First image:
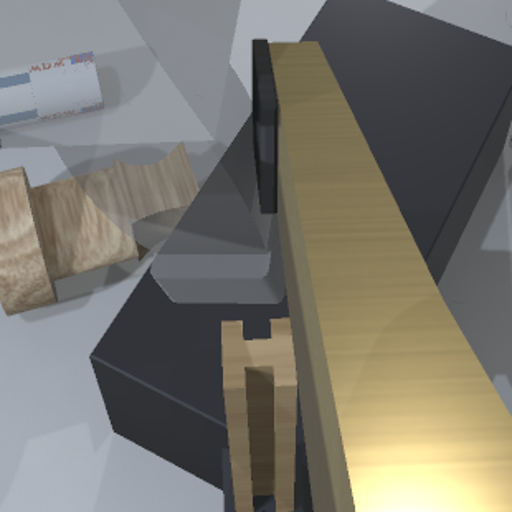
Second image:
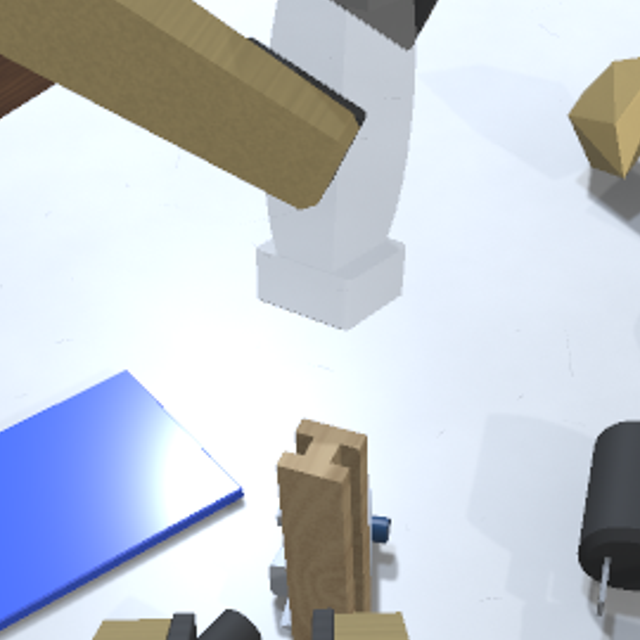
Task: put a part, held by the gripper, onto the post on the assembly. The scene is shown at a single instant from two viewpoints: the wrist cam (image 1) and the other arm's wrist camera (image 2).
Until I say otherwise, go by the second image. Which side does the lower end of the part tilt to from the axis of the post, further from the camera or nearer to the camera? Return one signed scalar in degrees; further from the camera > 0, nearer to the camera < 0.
-14
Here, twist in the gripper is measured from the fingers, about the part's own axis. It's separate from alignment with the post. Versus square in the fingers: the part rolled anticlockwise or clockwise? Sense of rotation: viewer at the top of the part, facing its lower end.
Clockwise
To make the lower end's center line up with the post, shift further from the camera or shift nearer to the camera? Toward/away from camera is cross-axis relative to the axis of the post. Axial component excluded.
Nearer
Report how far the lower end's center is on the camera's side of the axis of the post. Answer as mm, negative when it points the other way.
-1.9
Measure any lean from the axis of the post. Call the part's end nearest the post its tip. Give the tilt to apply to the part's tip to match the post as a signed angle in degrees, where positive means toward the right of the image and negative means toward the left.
+6°
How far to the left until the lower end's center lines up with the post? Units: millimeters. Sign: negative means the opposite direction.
2.6
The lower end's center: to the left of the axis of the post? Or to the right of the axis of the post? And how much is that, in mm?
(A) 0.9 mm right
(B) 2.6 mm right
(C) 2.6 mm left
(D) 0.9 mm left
B
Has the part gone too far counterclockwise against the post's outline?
No
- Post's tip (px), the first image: [258, 352]
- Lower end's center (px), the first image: [234, 249]
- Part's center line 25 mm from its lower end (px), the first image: [174, 156]
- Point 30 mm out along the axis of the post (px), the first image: [254, 261]
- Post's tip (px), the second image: [321, 449]
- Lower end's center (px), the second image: [329, 296]
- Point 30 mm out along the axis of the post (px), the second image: [313, 310]
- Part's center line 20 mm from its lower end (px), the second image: [337, 168]
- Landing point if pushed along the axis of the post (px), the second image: [336, 441]
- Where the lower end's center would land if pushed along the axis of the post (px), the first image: [240, 344]
